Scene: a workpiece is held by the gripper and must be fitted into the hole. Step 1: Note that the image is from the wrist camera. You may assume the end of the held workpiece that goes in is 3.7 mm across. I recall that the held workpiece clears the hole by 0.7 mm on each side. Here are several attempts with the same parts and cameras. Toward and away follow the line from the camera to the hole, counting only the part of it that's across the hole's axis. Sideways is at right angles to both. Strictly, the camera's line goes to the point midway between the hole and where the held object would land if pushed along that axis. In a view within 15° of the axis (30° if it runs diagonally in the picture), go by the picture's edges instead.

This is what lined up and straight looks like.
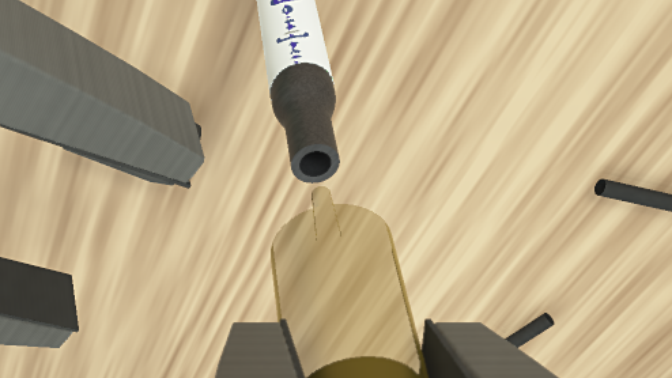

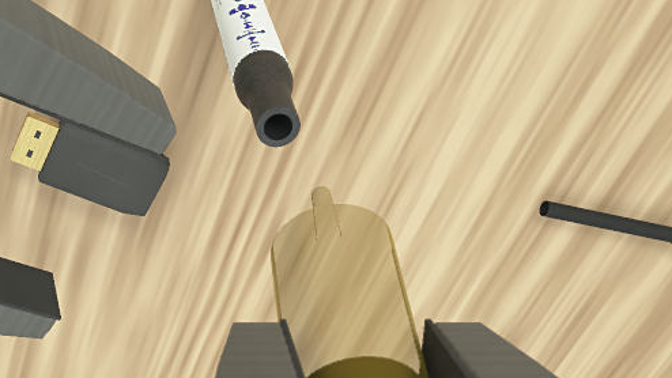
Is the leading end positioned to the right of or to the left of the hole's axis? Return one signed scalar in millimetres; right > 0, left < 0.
3.0
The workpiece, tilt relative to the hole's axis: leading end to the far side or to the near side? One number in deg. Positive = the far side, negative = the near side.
-7
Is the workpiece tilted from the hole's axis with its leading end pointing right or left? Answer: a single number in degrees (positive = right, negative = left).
6

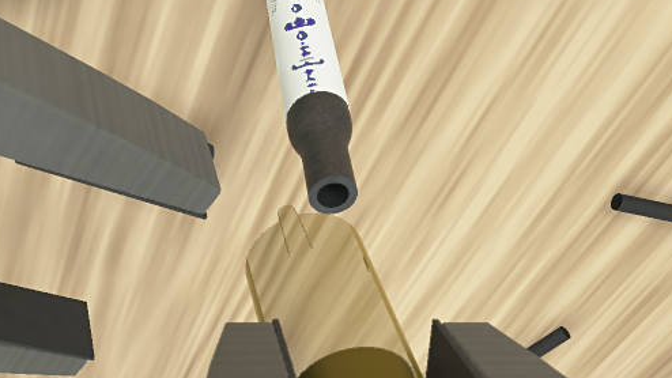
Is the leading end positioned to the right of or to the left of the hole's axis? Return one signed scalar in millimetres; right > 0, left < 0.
-7.6
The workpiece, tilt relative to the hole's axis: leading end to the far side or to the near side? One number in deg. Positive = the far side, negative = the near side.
5
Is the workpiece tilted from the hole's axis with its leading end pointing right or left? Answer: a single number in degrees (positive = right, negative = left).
-7

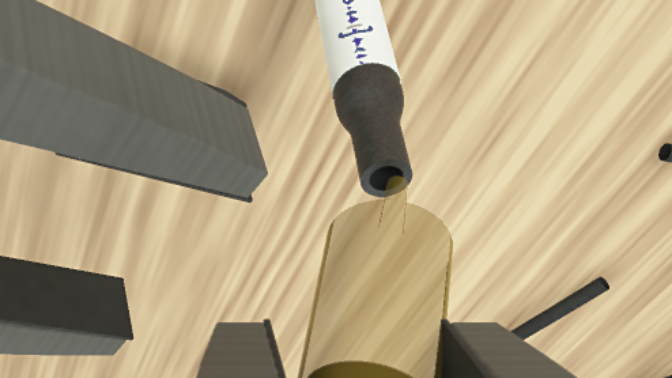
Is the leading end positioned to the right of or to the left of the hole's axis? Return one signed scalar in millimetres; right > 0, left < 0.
1.5
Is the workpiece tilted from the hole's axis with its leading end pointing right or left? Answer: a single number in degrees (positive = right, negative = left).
14
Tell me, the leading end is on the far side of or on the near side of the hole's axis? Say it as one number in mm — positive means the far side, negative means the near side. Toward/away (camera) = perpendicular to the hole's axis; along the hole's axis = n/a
0.6

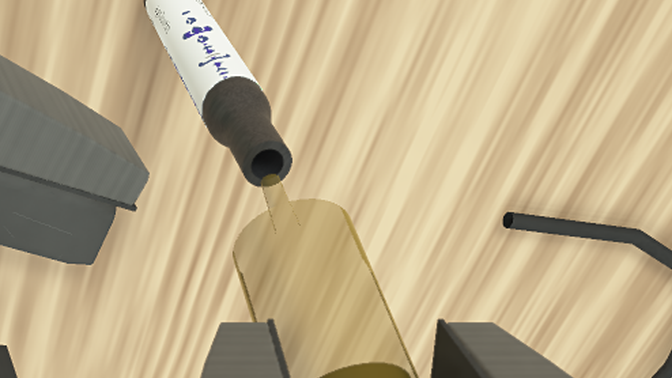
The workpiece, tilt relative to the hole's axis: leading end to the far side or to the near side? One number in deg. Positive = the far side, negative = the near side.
-13
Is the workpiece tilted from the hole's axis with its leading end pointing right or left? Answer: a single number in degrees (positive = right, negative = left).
7
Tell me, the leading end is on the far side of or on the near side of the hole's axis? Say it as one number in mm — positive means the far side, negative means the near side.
1.9

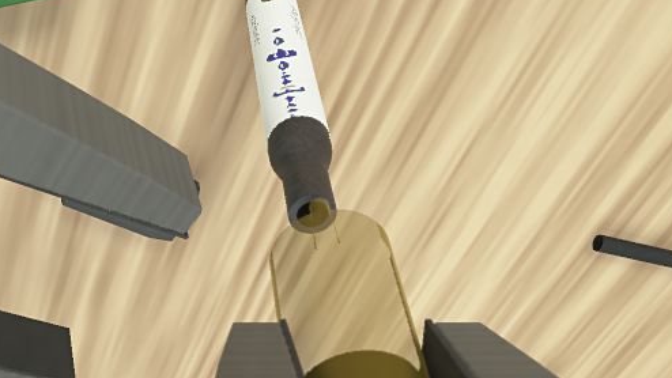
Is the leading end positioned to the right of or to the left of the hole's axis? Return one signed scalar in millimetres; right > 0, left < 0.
1.2
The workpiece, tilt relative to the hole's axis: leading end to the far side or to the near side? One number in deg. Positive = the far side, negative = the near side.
0
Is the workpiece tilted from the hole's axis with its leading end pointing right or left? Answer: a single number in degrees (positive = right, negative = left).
0
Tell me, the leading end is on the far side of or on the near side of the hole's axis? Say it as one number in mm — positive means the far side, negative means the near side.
-2.9

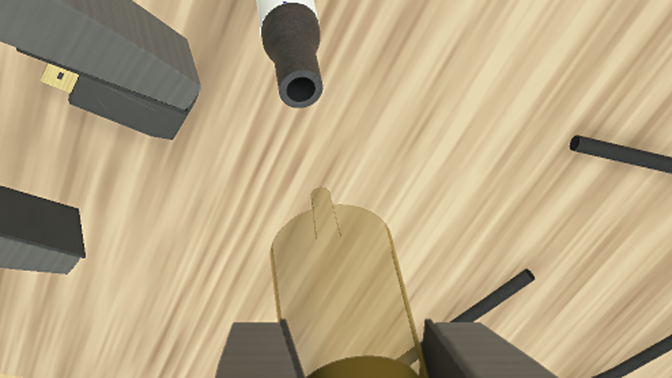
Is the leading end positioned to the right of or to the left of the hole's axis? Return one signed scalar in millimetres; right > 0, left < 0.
0.0
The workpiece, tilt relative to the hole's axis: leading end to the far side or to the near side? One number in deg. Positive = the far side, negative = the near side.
0
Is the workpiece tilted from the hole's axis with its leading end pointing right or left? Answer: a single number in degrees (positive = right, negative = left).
0

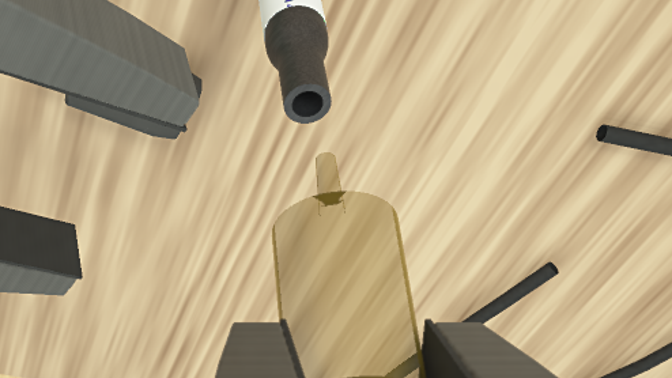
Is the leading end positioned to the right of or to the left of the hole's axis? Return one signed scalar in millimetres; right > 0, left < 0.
1.2
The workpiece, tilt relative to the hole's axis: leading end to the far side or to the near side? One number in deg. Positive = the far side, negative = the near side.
-11
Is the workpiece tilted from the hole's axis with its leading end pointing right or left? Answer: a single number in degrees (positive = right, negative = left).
2
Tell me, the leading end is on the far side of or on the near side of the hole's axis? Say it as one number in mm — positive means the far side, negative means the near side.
-2.9
